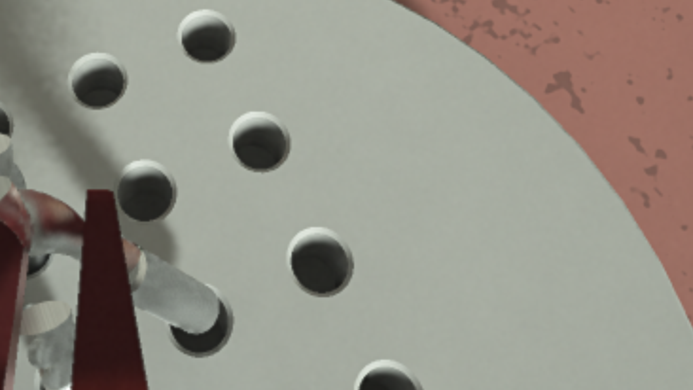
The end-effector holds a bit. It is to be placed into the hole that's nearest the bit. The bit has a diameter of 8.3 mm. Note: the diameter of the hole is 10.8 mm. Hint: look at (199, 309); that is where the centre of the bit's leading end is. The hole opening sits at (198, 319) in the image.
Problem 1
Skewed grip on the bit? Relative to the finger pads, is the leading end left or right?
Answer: right

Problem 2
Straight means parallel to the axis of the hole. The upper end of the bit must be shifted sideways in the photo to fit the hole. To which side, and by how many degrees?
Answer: Right, 24°

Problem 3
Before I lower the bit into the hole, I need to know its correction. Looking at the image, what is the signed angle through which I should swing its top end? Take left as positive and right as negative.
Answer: -24°

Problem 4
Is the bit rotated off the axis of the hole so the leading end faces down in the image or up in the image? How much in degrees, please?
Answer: 0°

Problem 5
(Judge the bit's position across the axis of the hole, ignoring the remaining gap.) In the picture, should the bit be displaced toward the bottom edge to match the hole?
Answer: Yes

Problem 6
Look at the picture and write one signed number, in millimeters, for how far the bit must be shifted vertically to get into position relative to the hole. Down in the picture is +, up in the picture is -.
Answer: +0.7 mm
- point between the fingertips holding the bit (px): (60, 197)
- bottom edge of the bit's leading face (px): (199, 329)
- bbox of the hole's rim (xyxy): [169, 287, 228, 351]
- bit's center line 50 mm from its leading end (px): (65, 238)

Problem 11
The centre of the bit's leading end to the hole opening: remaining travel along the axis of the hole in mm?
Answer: Unclear when looking along the axis: probably 0 to 9 mm. A side view would help.
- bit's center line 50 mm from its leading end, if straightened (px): (210, 232)
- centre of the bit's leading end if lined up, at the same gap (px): (199, 313)
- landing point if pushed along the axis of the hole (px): (198, 315)
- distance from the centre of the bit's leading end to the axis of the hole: 0.7 mm
